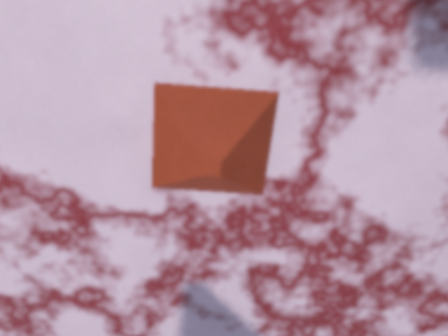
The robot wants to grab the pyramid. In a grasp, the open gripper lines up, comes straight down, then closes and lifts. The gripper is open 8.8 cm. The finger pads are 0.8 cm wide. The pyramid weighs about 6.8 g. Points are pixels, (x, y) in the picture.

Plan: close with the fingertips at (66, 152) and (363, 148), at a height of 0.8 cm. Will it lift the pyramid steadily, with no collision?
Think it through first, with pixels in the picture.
Way in: clear.
The fingers overlap it by 0.7 cm from their tips.
They meet a corner or a slope.
That's too steep for friction to hold.
Answer: No.
